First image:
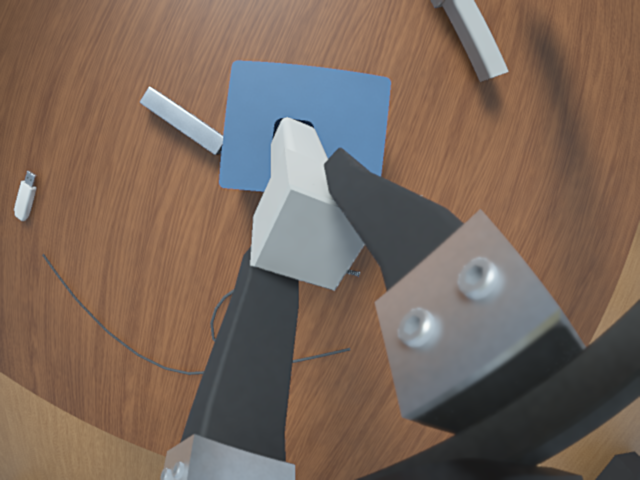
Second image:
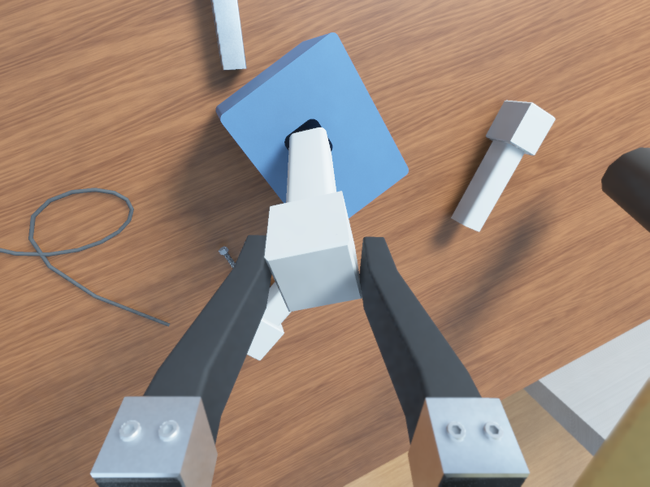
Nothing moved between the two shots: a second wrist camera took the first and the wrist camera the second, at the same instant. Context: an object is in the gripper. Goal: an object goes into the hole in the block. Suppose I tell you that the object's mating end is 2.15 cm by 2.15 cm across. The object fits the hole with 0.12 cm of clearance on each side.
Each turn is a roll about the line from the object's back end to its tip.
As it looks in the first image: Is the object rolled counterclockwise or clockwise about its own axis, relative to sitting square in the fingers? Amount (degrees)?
Counterclockwise, 14°
